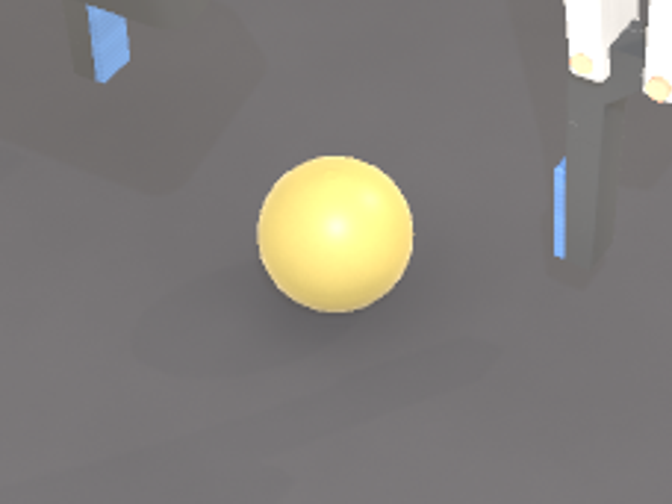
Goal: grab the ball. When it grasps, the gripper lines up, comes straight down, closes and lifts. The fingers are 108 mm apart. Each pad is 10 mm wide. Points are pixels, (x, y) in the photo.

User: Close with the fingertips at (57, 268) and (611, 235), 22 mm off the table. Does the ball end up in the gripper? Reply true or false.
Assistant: false
